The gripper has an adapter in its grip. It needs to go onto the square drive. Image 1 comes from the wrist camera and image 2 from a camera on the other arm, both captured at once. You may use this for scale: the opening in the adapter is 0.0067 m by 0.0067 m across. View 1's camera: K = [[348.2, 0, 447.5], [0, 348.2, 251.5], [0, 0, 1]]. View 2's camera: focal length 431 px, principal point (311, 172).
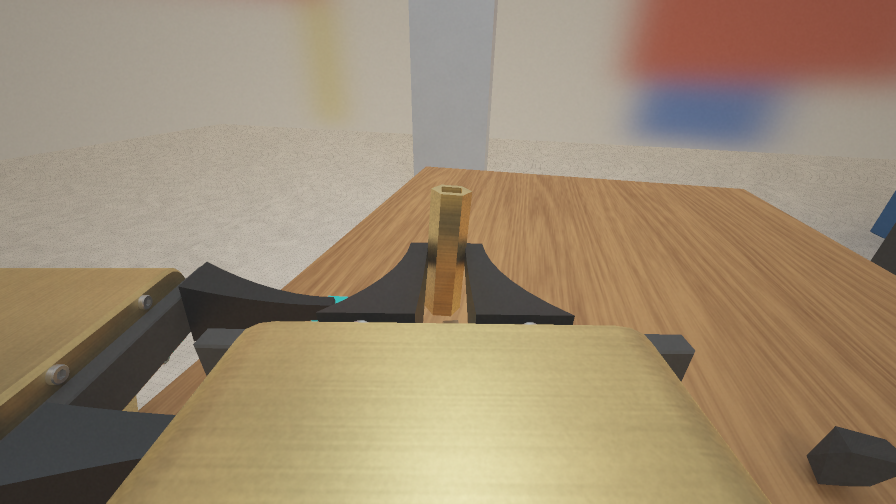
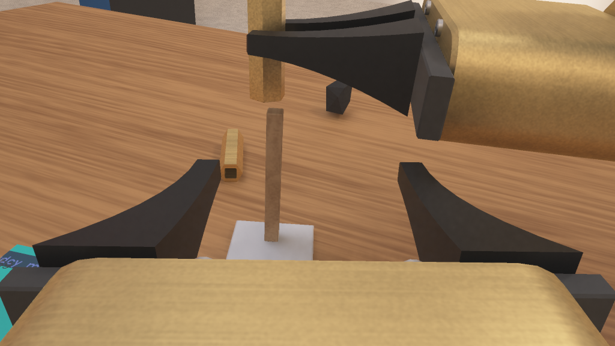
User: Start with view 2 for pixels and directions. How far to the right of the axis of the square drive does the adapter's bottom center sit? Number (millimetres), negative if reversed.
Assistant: -3.1
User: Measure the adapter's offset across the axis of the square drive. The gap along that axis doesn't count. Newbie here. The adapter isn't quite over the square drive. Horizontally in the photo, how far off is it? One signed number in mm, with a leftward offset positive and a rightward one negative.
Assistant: +3.1 mm
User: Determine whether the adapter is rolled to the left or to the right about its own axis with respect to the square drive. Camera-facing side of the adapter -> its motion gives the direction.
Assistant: Left
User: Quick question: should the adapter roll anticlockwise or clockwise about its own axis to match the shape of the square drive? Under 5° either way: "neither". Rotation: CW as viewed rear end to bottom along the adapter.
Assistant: Anticlockwise
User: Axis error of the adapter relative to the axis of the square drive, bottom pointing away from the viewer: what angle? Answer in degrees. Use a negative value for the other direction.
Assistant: -4
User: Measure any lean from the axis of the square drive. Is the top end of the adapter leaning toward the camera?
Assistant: No
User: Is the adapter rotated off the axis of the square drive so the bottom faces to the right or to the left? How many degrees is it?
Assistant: Right, 1°
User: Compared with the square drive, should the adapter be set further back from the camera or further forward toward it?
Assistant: Further back
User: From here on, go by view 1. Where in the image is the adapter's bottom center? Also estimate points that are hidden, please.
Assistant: (442, 307)
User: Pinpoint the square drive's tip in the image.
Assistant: (451, 324)
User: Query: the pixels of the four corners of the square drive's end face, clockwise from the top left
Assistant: (442, 320), (458, 319), (460, 329), (444, 330)
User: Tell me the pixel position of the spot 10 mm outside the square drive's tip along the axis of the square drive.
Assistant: (451, 303)
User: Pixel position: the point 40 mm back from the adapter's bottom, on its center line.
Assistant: (450, 208)
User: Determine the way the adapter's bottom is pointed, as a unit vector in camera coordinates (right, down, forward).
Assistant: [-0.08, 0.90, 0.43]
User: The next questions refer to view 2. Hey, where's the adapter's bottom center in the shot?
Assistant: (267, 97)
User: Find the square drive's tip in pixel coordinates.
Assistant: (275, 110)
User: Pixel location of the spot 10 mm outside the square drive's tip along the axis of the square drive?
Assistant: (275, 86)
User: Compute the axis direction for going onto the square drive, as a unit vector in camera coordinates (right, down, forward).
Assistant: [-0.07, 0.86, 0.51]
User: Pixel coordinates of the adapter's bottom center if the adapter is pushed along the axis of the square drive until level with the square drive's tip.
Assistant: (267, 113)
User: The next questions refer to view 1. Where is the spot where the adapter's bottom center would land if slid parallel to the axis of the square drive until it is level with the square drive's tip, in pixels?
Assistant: (442, 320)
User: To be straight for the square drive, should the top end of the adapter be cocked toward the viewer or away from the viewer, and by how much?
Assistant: Toward the viewer, 2°
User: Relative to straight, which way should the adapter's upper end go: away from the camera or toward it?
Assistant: Its upper end should go toward the camera.
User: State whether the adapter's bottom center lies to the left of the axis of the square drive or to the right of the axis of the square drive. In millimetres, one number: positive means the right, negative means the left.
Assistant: -3.7
